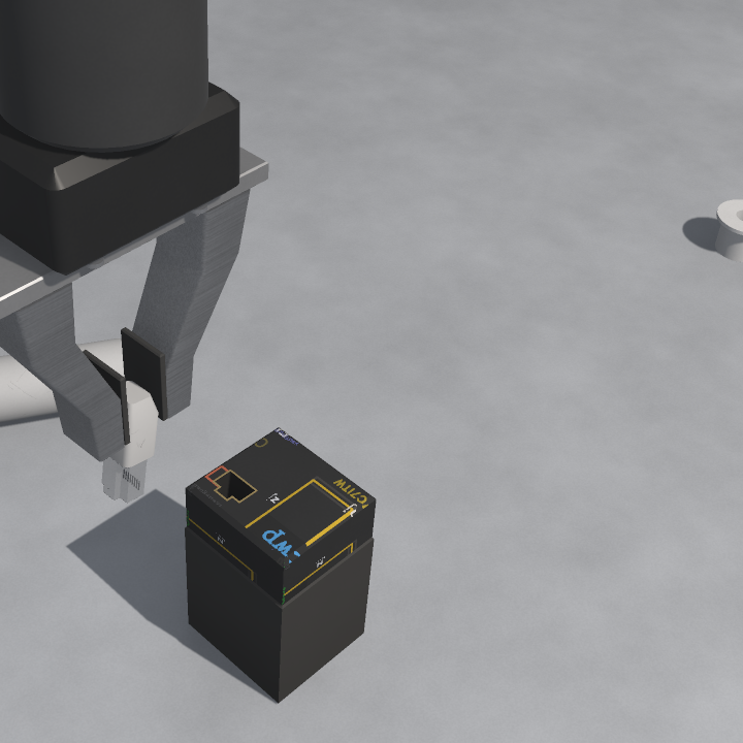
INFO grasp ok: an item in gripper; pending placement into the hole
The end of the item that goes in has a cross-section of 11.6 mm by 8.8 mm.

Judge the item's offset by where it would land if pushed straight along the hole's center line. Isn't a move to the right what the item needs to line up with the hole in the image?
Yes
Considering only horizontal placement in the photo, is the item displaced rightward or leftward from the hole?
It's displaced leftward.
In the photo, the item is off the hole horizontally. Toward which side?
The left side
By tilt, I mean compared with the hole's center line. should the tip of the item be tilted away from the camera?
yes
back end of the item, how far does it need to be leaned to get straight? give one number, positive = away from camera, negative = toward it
-6°
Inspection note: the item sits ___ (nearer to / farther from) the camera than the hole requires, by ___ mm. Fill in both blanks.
Nearer to, 12.1 mm
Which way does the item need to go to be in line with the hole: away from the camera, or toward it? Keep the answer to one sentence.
It needs to go away from the camera.
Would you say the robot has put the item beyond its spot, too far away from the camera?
No
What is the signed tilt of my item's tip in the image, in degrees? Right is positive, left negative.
-7°
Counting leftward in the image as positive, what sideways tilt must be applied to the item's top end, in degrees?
7°
